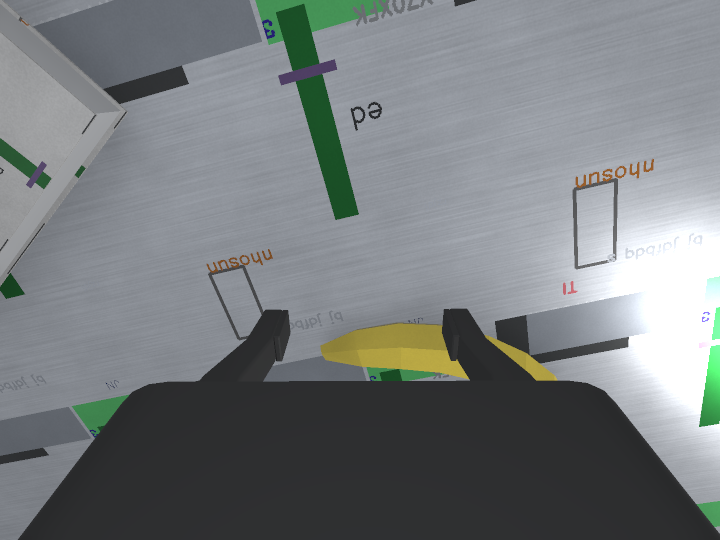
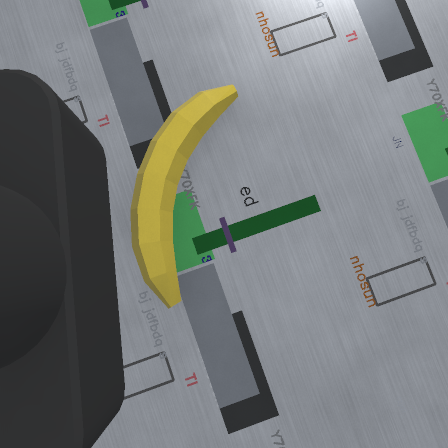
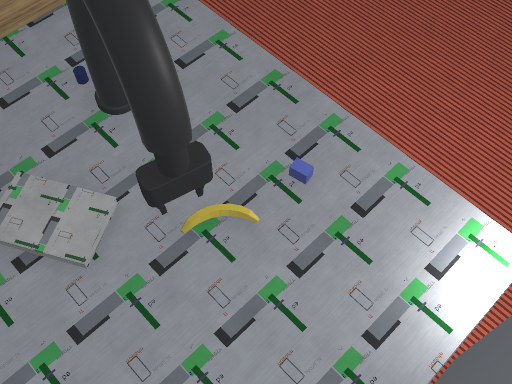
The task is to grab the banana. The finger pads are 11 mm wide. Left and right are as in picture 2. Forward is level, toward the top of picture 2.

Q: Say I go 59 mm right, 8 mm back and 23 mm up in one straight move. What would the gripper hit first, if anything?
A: Nothing
